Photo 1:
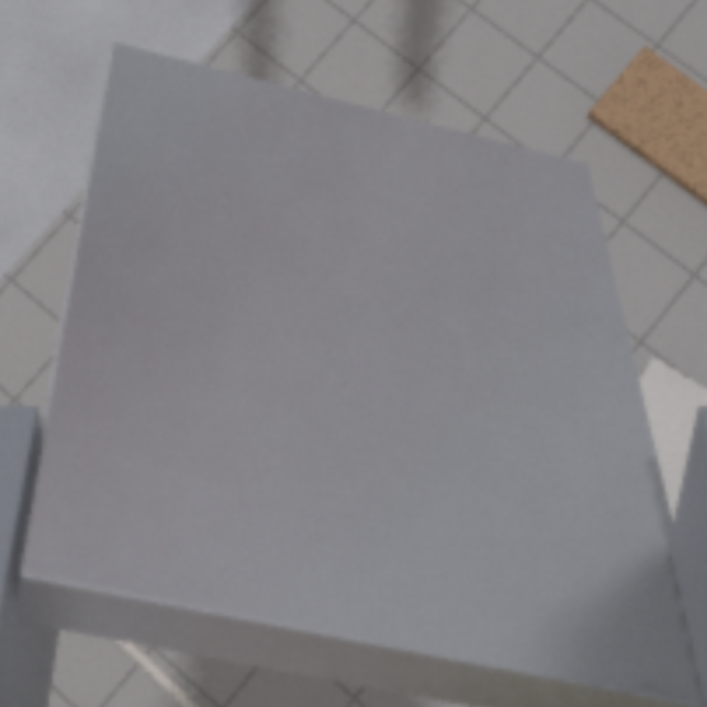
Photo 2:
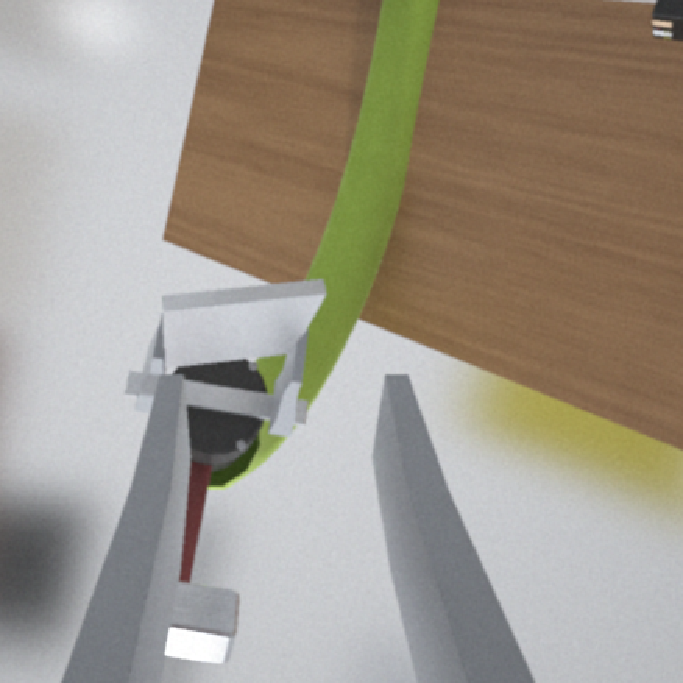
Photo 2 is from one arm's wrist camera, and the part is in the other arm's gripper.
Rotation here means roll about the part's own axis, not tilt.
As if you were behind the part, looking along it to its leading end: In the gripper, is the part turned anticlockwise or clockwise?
Clockwise
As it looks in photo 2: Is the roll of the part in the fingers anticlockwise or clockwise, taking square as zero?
Anticlockwise
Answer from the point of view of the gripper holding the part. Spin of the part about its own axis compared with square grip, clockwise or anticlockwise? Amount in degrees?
Clockwise, 17.1°
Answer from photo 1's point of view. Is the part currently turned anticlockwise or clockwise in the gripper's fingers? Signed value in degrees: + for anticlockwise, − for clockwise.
-17.1
